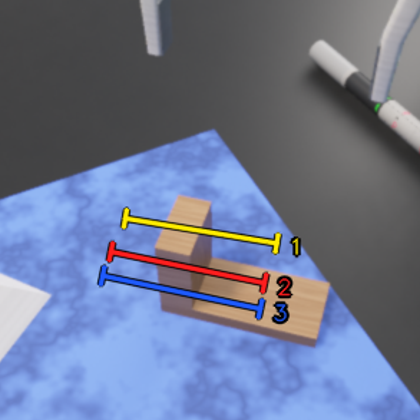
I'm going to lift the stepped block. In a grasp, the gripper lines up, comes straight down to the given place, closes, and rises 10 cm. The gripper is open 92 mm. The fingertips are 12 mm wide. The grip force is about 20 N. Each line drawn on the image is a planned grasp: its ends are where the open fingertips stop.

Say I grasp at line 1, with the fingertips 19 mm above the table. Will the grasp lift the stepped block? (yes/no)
no
